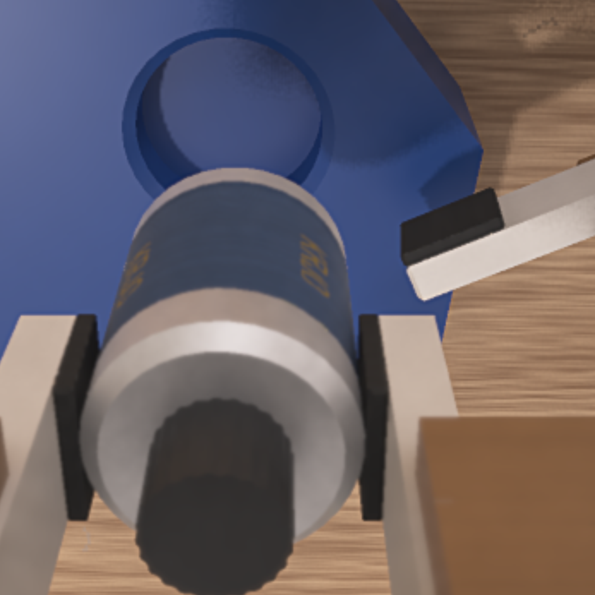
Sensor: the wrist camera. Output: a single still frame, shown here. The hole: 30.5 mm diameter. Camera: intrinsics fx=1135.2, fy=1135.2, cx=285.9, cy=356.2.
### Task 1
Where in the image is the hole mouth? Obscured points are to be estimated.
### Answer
(228, 134)
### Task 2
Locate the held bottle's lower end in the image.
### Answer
(238, 263)
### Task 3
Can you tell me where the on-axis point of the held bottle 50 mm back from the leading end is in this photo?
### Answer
(218, 497)
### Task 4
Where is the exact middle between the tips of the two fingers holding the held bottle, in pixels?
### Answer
(229, 376)
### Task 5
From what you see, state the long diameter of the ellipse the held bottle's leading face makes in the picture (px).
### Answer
183 px
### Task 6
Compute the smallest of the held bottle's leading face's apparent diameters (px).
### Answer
165 px
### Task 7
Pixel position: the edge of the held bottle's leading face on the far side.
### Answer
(228, 343)
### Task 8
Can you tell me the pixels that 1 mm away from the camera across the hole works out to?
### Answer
5.9
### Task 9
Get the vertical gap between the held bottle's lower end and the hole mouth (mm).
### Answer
43.8 mm
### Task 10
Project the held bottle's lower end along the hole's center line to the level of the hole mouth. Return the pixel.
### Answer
(249, 139)
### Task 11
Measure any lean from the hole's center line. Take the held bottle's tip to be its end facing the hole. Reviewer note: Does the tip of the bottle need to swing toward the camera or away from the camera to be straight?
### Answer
The tip needs to swing 2.2° toward the camera.
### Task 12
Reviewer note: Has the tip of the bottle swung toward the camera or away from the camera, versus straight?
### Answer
The tip has swung 2.2° away from the camera.
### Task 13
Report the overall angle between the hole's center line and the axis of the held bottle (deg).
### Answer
2.2 deg
